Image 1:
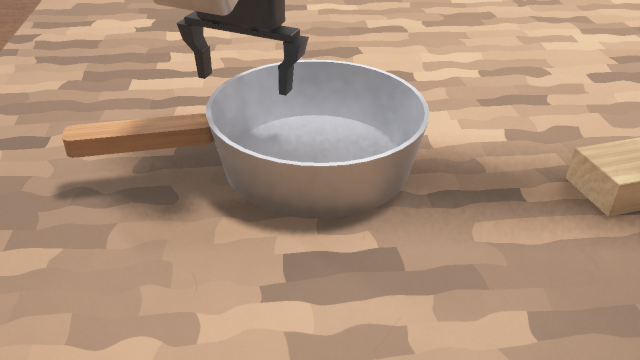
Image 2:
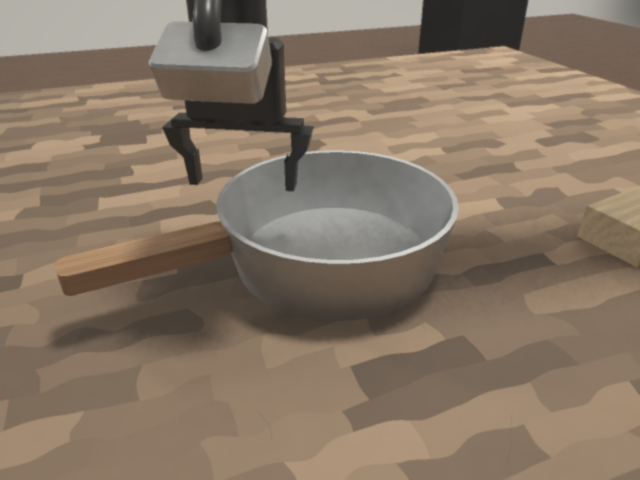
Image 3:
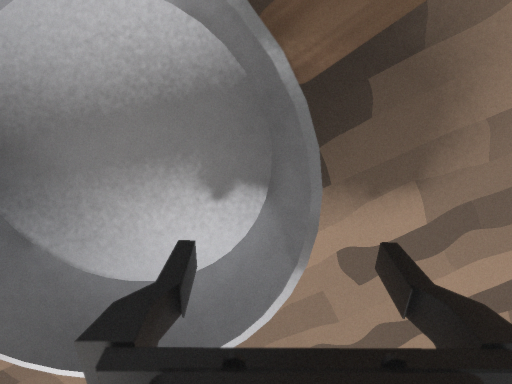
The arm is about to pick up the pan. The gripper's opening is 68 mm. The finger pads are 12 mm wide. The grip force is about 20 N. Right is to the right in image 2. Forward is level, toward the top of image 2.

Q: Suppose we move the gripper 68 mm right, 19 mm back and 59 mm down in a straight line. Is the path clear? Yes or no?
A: No
